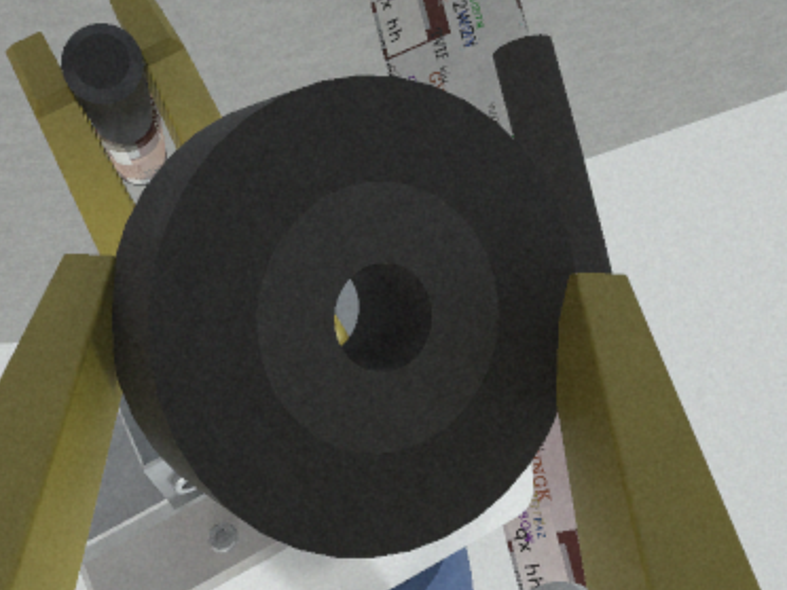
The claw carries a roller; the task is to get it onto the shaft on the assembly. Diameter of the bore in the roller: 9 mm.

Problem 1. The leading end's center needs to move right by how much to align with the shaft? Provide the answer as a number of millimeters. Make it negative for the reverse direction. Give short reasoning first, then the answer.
Leading end at [315, 308], shaft at [101, 61]
Gap along the axis ≈ 10.3 mm
Pushed straight on, it lands at [302, 303]
Its miss has a component of 201.1 px right
Scale that way ≈ 9.93 px/mm
Offset = 201.1 / 9.93 = 20.3 mm
Final answer: -20.3
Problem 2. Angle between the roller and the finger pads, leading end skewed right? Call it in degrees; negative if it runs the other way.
-26
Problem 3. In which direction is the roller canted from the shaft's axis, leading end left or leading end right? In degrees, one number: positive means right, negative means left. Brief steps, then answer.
Leading end at [315, 308]
10 mm back along its center line: [364, 314]
If it were straight, that would be at [330, 313]
The difference has a component of 33.9 px right
At about 11.75 px/mm, that's 33.9 / 11.75 = 2.9 mm
Its rear end leans asin(2.9 / 10) = 17° that way, so its leading end points left
Final answer: -17
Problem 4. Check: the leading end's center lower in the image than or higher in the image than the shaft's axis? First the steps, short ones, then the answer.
Leading end at [315, 308], shaft at [101, 61]
Gap along the axis ≈ 10.3 mm
Pushed straight on, it lands at [302, 303]
Its miss has a component of 240.5 px down in the image
Scale that way ≈ 9.86 px/mm
Offset = 240.5 / 9.86 = 24.4 mm
Final answer: lower
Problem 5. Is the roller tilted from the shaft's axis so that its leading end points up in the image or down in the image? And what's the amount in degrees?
1° up
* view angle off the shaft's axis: 11°
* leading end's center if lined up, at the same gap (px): [92, 39]
